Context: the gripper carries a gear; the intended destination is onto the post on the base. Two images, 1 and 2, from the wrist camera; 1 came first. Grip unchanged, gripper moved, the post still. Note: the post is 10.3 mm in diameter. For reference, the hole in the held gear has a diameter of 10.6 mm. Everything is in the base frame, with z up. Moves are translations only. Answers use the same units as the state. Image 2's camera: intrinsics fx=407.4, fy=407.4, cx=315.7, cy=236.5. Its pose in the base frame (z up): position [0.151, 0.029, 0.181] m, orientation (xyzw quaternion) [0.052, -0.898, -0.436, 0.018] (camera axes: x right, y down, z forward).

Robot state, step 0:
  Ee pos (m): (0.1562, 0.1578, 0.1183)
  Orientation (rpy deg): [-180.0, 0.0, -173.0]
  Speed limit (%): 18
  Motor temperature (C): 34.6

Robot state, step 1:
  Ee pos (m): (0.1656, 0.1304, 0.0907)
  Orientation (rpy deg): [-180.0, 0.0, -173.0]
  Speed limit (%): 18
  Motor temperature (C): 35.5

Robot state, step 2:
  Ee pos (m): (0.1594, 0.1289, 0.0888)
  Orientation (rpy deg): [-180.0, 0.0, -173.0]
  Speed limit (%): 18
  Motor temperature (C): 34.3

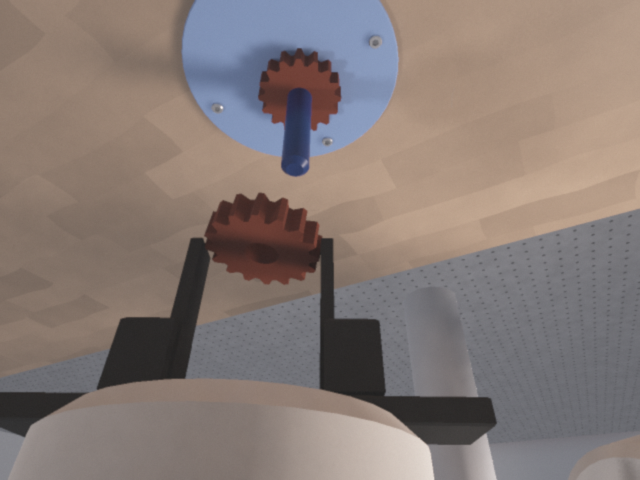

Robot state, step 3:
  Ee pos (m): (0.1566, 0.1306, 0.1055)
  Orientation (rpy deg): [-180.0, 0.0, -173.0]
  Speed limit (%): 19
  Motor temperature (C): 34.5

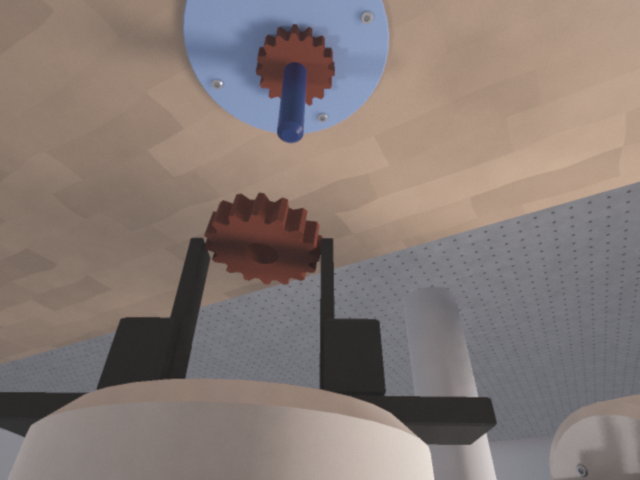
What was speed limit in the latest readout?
19%
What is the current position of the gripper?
(0.1566, 0.1306, 0.1055)
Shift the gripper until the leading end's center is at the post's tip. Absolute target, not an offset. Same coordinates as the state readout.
(0.1520, 0.1277, 0.0606)
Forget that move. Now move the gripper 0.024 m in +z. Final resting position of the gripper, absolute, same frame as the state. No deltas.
(0.1566, 0.1306, 0.1295)
